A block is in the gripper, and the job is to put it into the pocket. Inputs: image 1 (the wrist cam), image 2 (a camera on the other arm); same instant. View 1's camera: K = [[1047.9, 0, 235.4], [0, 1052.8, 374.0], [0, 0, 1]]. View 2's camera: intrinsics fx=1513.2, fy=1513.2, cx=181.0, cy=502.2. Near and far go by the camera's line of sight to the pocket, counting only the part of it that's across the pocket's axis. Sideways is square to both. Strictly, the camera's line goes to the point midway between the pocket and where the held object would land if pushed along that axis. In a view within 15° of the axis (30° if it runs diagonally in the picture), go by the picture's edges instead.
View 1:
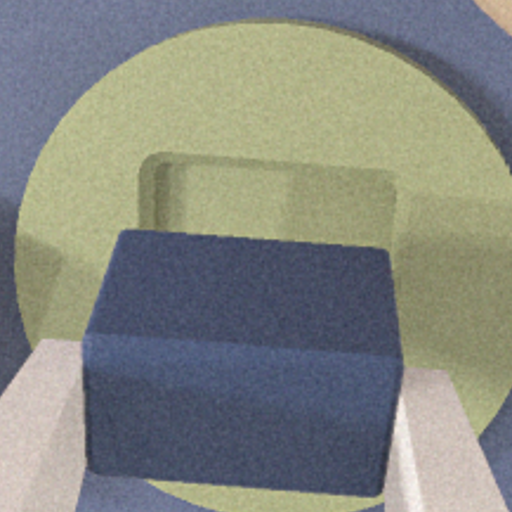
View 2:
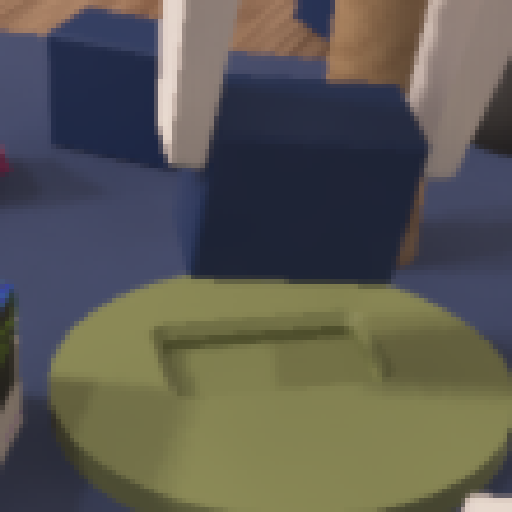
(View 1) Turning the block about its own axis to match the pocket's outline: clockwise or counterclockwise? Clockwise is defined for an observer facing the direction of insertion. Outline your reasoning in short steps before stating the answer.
Across its leading end, its midline runs from (127, 292) to (373, 311)
Matched to the pocket, that would run from (127, 295) to (374, 308)
So it's rolled about 2° clockwise
Final answer: Counterclockwise
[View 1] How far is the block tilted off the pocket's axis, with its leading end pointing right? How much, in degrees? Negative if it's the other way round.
-8
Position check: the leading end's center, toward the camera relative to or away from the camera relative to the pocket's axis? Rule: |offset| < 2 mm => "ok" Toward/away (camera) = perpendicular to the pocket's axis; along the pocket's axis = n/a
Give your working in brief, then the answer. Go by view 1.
View 1: leading end at (250, 301), pocket at (269, 243)
View 2: leading end at (279, 251), pocket at (270, 351)
Let g be the gap along the axis, d the offset away from view 1's camera, and s the offset to the right in view 1
s ≈ 0.7 mm
In view 1 it looks 7.8 mm out along the axis: 0.34 g + 0.94 d - 0.01 s = 7.8
In view 2 it looks 16.5 mm out along the axis: 0.86 g - 0.51 d - 0.03 s = 16.5
Solving: g = 19.9 mm, d = 1.1 mm
Final answer: ok
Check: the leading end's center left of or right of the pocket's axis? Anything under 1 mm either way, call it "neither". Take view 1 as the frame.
neither
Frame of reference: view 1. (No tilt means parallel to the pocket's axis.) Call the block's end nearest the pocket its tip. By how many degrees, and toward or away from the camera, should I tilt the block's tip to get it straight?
6 degrees, away from the camera.
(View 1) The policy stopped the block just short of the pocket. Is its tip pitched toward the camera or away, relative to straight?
Its tip is pitched toward the camera.
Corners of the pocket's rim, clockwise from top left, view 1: (151, 164), (397, 185), (383, 320), (150, 297)
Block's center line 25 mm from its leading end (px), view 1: (238, 416)
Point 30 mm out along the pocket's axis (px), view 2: (279, 191)
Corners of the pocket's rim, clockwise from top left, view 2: (160, 330), (352, 314), (385, 374), (181, 391)
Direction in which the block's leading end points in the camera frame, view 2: [-0.14, 0.72, 0.68]
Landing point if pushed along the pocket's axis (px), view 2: (273, 355)
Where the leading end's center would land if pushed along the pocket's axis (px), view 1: (270, 252)
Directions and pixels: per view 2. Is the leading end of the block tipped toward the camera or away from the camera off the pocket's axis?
Away
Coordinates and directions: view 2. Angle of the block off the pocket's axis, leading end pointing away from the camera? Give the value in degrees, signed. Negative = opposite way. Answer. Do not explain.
6
